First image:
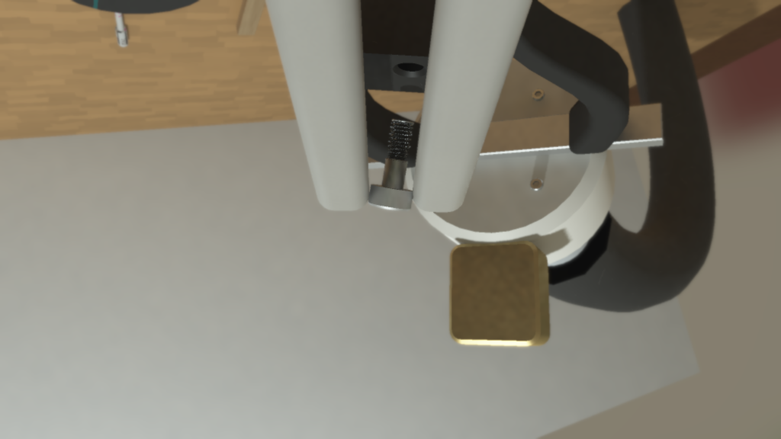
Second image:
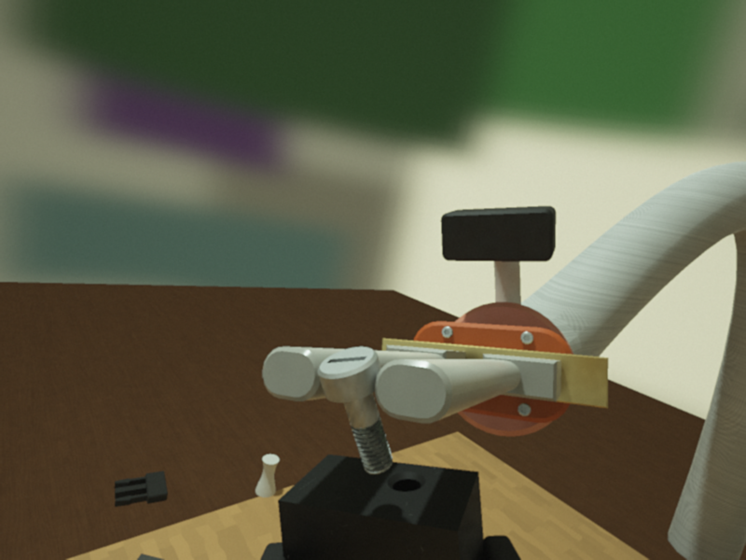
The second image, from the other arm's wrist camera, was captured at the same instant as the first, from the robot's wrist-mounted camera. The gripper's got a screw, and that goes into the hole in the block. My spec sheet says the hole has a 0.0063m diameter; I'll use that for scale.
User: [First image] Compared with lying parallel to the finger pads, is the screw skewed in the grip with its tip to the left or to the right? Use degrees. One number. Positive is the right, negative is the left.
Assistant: 8
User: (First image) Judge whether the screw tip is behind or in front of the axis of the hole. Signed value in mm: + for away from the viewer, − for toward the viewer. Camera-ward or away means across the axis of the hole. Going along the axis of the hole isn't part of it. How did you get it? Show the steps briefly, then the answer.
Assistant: The first image: tip at [403, 120], hole at [410, 70]
The second image: tip at [378, 464], hole at [406, 481]
Let g be the gap along the axis, d the offset away from the first image's camera, and s the offset to the right in the first image
s ≈ -0.7 mm
In the first image it looks 12.7 mm out along the axis: 0.92 g + 0.4 d = 12.7
In the second image it looks 3.3 mm out along the axis: 0.88 g - 0.43 d - 0.19 s = 3.3
Solving: g = 9.0 mm, d = 11.1 mm
So: 11.1
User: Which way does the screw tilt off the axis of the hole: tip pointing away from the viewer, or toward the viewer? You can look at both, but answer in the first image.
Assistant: toward
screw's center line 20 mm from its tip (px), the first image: [390, 197]
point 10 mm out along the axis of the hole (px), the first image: [406, 110]
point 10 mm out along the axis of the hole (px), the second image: [402, 436]
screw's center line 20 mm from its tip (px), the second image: [350, 373]
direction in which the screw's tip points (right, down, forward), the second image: [0.26, 0.94, 0.23]
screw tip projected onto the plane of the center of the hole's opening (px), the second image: [382, 509]
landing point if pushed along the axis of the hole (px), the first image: [405, 87]
